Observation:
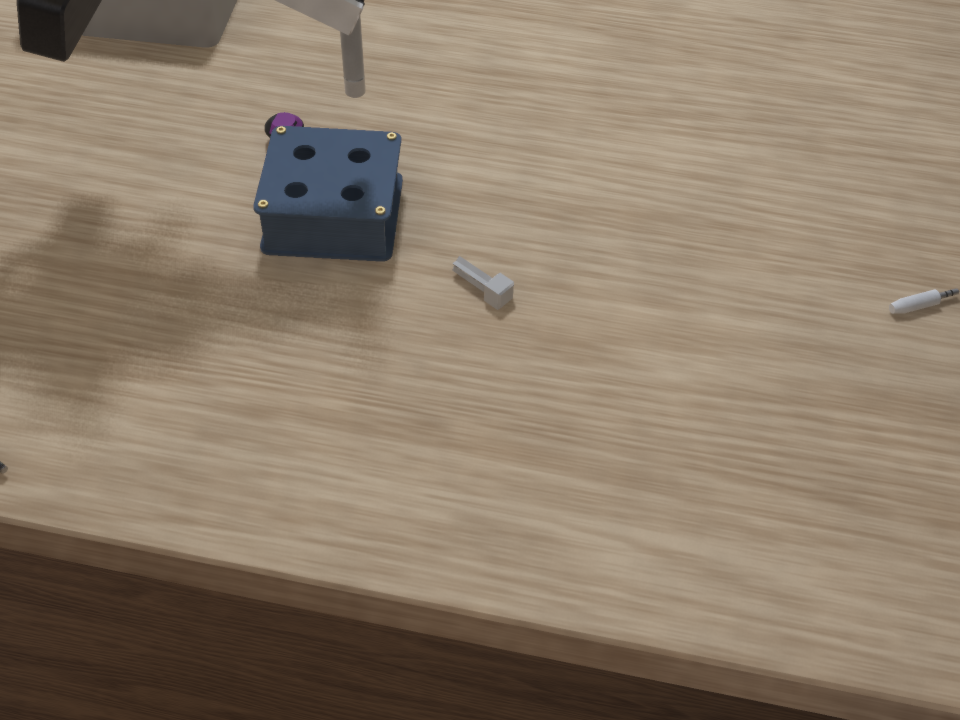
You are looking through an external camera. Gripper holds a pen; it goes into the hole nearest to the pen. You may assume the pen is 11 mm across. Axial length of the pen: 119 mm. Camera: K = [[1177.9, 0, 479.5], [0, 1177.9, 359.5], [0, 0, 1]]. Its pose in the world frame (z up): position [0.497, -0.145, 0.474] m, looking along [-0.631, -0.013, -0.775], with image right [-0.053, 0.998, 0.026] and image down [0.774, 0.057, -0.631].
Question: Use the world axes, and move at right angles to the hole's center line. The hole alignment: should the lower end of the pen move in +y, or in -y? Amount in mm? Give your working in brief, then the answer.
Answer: Move right ≈ -0.3 mm, along [-0.16, 0.99, 0.00]
Move away from the camera ≈ 0.7 mm, along [-0.99, -0.16, 0.00]
y: -0.3 × 0.99 + 0.7 × -0.16 = -0.4 mm
Final answer: 0.4 mm -y
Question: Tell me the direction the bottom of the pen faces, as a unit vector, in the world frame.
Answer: [0.00, 0.00, -1.00]
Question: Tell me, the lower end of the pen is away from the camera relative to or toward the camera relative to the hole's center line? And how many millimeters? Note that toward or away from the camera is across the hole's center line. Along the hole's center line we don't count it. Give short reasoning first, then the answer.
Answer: Bottom at (355, 92), hole at (359, 155)
Gap along the axis ≈ 44.1 mm
Pushed straight in, it lands at (359, 156)
Its miss has a component of 0.9 px toward the camera
Scale that way ≈ 1.19 px/mm
Offset = 0.9 / 1.19 = 0.8 mm
Final answer: 0.8 mm toward
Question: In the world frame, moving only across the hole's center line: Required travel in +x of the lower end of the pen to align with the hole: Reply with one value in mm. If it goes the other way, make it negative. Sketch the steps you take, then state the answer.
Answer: Move right ≈ -0.3 mm, along [-0.16, 0.99, 0.00]
Move away from the camera ≈ 0.7 mm, along [-0.99, -0.16, 0.00]
x: -0.3 × -0.16 + 0.7 × -0.99 = -0.6 mm
Final answer: -0.6
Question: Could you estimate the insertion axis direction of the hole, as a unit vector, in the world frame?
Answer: [0.00, 0.00, -1.00]
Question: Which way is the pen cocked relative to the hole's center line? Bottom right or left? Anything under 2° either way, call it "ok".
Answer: ok
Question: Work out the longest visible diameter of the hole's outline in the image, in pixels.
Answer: 23
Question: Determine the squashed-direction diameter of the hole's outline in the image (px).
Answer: 15
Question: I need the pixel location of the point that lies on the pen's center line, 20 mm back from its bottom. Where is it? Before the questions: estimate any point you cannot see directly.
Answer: (353, 61)
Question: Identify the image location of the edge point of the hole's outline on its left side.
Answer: (347, 155)
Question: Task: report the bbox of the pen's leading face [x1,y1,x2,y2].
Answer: [346, 87, 363, 98]
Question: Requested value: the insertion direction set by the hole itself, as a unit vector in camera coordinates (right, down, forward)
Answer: [-0.03, 0.63, 0.78]
